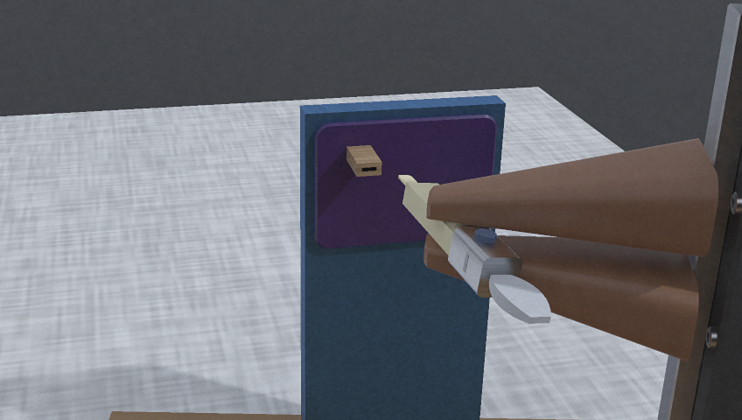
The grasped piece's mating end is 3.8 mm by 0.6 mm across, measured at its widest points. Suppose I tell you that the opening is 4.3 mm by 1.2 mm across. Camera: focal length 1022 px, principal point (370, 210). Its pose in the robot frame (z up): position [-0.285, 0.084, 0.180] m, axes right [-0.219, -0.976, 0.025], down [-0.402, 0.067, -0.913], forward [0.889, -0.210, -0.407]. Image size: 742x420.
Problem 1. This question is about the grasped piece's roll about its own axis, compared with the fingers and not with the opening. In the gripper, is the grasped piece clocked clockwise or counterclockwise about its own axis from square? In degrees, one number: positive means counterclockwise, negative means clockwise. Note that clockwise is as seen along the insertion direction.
-7.0
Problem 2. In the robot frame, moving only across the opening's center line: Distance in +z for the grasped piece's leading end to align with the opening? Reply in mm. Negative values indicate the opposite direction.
-2
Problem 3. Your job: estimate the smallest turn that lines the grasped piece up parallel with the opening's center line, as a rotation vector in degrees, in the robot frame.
[0, 0, -5]
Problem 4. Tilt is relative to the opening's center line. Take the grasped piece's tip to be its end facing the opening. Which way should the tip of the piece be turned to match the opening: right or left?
Right
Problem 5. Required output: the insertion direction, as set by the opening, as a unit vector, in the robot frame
[1.00, 0.02, 0.00]
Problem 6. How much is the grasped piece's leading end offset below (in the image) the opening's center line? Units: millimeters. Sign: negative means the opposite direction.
-2
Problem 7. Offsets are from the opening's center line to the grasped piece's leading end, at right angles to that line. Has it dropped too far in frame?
No
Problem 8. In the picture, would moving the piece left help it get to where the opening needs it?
Yes
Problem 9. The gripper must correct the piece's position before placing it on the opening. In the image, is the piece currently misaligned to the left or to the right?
To the right
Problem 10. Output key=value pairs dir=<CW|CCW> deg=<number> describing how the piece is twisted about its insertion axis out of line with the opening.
dir=CW deg=7.7
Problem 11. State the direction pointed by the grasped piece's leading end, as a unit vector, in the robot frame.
[0.99, 0.10, 0.00]
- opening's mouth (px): (369, 169)
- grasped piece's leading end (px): (403, 175)
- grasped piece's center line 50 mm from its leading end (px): (477, 254)
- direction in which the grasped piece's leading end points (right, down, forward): [-0.32, -0.39, 0.86]
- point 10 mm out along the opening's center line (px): (377, 182)
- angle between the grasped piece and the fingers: 64.1°
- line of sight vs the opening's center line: 25.7°
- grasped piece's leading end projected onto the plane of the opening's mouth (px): (393, 161)
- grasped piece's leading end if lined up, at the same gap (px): (378, 184)
